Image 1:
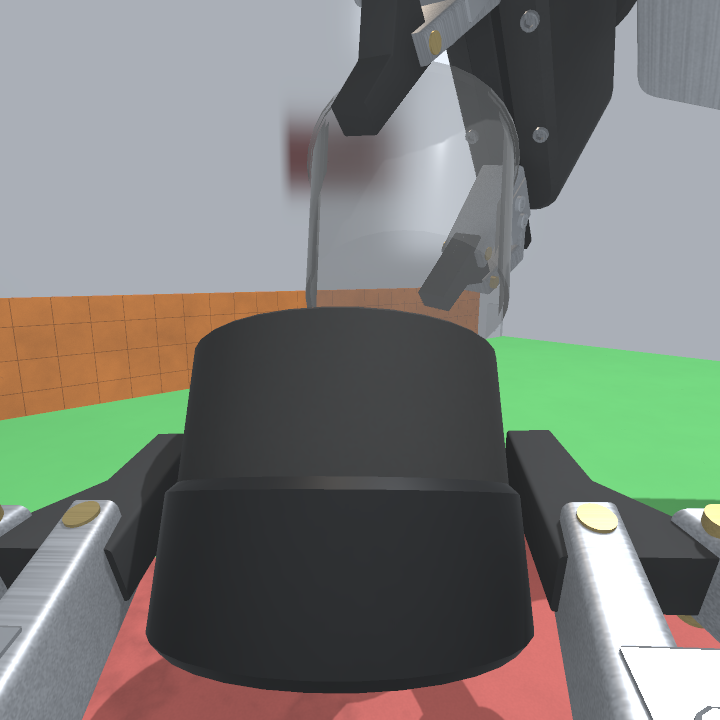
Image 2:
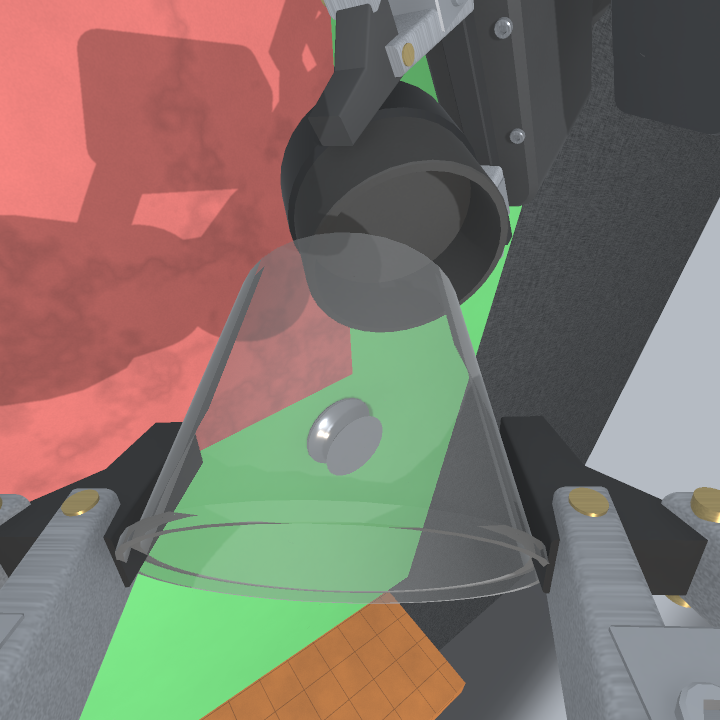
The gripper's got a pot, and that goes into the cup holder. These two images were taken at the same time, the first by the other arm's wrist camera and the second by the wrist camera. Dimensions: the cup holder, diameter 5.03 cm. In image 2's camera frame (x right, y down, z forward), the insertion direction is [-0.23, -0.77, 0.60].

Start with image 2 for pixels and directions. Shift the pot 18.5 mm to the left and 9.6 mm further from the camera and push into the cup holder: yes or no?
No. That move goes the wrong way. Tilt the pot's tail end 14° to the right, pivoting on its leading end. Shift the pot 18.5 mm to the right and 9.6 mm further from the camera. Then guide it straight in.
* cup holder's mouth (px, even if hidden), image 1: (346, 367)
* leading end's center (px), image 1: (404, 308)
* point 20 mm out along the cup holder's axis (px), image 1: (348, 274)
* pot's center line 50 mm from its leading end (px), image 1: (410, 179)
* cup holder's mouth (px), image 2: (409, 262)
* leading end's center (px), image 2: (349, 319)
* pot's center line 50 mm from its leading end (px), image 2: (336, 562)
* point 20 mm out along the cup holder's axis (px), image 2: (433, 316)
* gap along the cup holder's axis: 20.0 mm
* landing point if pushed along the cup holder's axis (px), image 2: (332, 262)
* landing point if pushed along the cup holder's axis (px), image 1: (406, 389)

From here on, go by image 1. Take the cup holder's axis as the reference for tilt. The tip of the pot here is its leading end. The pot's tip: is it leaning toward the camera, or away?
toward

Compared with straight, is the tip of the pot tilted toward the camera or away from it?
The tip is tilted 14° toward the camera.

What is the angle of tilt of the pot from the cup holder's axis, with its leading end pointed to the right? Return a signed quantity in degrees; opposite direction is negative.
-4
